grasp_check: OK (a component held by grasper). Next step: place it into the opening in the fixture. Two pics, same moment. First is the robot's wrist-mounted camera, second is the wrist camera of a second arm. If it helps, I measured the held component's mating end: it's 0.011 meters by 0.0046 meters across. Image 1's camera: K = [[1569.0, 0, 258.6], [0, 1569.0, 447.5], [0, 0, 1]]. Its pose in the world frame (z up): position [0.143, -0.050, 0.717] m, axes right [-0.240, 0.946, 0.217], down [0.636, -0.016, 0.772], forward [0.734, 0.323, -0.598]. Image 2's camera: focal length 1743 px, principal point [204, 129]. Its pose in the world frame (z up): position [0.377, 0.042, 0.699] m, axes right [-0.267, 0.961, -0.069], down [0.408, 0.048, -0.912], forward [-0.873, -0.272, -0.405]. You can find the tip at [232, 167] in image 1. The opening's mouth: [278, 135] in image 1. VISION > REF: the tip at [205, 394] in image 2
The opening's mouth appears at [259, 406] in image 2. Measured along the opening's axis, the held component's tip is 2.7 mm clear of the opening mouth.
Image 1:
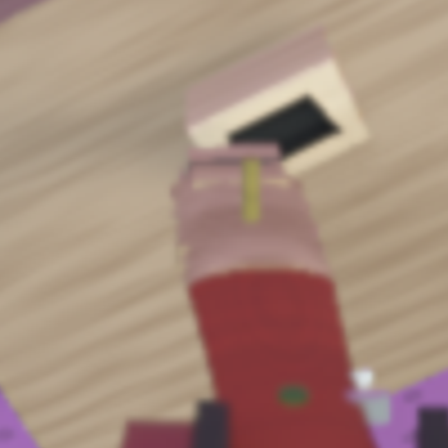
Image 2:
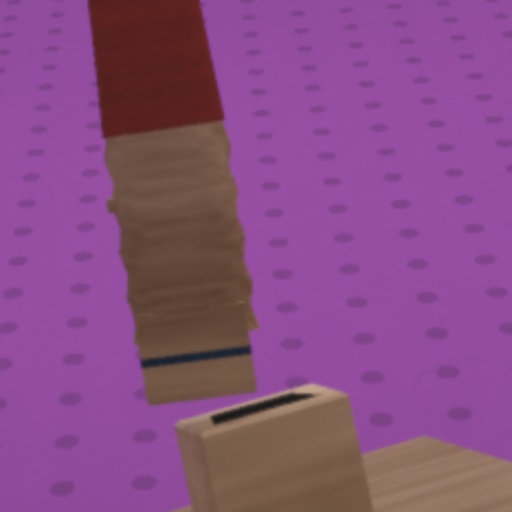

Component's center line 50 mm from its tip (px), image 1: [296, 433]
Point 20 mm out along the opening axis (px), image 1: [292, 214]
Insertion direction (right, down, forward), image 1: [-0.05, -0.51, 0.86]
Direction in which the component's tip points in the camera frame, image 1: [-0.10, -0.52, 0.85]
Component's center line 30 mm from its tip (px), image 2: [158, 94]
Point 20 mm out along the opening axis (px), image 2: [217, 211]
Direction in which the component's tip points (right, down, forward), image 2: [0.16, 0.99, 0.05]
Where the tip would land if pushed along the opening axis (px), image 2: [211, 420]
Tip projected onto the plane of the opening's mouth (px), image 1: [231, 158]
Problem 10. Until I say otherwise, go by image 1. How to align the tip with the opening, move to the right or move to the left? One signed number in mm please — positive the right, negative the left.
+4.9
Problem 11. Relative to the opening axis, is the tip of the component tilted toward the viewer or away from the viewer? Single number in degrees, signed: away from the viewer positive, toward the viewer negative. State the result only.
-1
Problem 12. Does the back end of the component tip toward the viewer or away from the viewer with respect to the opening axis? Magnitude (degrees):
Away, 1°
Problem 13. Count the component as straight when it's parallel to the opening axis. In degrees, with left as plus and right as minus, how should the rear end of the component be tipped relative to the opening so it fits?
+3°
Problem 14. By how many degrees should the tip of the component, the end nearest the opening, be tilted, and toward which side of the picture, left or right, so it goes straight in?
3° to the right
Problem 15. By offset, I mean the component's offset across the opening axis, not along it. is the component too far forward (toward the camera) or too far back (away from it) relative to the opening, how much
too far back, 1.6 mm
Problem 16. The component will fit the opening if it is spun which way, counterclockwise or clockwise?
counterclockwise
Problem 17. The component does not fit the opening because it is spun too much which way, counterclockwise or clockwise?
clockwise
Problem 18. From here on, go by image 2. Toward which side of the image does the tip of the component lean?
Left
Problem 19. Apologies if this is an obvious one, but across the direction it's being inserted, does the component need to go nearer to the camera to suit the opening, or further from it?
further
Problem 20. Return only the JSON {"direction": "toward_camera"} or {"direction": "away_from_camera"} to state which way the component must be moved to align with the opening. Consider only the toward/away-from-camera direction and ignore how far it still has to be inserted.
{"direction": "away_from_camera"}
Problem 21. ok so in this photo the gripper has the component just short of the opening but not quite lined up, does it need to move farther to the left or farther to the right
farther to the right
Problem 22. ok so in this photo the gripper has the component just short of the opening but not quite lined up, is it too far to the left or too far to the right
too far to the left
